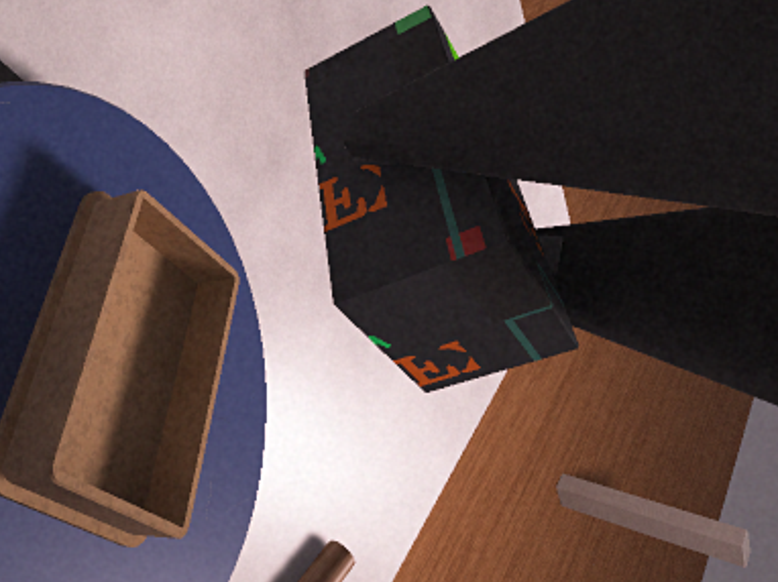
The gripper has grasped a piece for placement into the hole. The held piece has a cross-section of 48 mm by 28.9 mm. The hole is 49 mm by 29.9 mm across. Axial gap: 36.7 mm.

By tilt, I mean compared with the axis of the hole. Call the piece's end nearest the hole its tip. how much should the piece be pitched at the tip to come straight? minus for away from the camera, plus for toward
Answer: -8°
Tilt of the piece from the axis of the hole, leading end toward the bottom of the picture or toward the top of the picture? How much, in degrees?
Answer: down, 12°
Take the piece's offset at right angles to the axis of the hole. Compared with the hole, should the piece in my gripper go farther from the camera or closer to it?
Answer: It should go closer to the camera.
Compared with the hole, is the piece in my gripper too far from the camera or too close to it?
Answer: It's too far from the camera.
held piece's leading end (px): (360, 222)
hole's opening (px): (162, 357)
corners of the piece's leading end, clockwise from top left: (303, 71), (378, 168), (424, 393), (332, 305)
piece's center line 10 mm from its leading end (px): (418, 198)
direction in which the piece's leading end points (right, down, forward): [-0.82, 0.39, 0.43]
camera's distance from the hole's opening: 13.3 cm
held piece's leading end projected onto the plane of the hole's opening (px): (185, 257)
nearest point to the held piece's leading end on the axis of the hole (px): (350, 338)
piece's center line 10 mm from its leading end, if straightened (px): (419, 210)
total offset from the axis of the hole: 20.1 mm
